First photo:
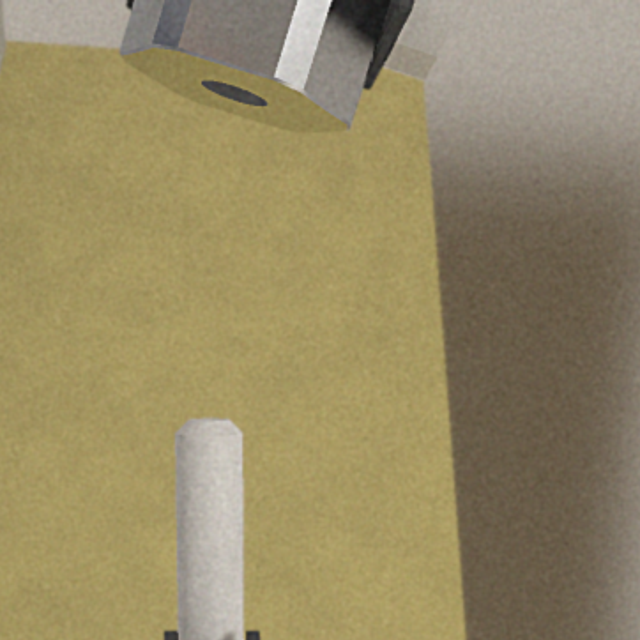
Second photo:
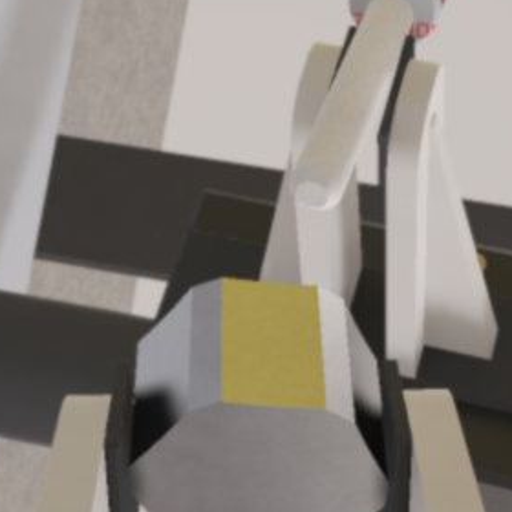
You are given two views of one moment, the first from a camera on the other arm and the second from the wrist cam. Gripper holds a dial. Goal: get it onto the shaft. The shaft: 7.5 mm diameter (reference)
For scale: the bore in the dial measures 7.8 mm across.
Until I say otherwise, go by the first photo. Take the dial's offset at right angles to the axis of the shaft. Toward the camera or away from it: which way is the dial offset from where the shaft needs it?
Away

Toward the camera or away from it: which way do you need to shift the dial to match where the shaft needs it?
Toward

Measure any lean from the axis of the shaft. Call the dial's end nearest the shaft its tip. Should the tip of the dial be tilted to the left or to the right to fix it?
The tip should be tilted to the right.

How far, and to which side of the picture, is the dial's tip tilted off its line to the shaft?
18.1° to the left

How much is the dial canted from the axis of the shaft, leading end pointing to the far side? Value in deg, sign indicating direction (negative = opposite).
-1.9

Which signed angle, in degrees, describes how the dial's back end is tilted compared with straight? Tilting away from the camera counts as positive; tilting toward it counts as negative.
+1.9°
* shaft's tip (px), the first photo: [208, 419]
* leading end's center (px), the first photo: [234, 93]
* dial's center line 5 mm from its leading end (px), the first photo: [248, 48]
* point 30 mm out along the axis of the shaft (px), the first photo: [205, 140]
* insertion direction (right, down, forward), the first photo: [0.01, 0.99, 0.16]
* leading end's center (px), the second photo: [256, 360]
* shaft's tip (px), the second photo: [312, 195]
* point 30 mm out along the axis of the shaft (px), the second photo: [244, 351]
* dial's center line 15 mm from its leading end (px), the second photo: [258, 464]
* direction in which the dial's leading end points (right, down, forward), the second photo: [0.00, -0.64, 0.77]
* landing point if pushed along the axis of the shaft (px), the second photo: [337, 168]
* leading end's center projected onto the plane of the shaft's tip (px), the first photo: [236, 416]
